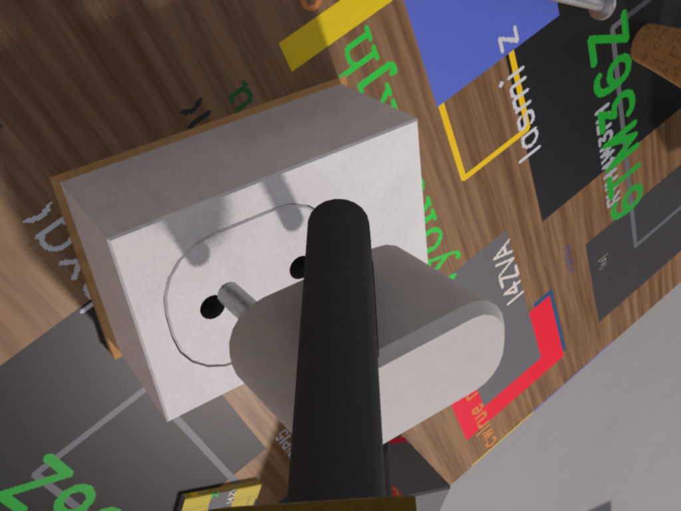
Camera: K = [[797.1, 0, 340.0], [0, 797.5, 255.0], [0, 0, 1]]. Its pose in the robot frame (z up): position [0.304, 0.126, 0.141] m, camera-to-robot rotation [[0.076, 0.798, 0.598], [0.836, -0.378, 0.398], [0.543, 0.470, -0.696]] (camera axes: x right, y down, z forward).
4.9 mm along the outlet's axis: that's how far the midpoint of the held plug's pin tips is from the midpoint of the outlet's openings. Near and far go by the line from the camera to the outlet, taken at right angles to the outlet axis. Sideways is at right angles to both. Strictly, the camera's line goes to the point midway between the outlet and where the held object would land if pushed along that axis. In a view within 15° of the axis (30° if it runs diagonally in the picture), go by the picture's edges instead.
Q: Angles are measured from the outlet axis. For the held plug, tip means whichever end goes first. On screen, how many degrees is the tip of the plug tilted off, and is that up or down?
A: 2°, down

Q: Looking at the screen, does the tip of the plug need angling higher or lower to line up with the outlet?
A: Higher
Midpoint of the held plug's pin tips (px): (273, 271)

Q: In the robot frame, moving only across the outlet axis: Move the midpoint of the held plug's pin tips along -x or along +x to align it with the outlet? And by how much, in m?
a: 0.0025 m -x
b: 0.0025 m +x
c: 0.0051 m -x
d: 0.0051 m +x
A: d
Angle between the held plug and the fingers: 34°

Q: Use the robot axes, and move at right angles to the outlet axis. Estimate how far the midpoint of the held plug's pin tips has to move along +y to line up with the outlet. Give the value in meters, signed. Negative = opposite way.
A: -0.0018
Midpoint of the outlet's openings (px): (257, 286)

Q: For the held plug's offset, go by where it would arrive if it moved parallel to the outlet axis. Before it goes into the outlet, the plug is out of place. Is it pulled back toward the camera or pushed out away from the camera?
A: Pulled back
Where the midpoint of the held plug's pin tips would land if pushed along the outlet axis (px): (261, 260)

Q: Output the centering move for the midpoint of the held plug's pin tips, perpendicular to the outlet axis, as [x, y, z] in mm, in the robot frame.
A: [5.1, -1.8, 0.4]

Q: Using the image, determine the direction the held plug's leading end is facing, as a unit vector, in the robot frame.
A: [0.11, -0.02, -0.99]

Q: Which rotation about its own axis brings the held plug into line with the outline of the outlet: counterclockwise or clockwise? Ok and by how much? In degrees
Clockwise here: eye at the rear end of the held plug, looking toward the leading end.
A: Counterclockwise, 1°

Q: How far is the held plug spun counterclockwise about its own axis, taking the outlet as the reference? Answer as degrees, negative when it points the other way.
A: -1
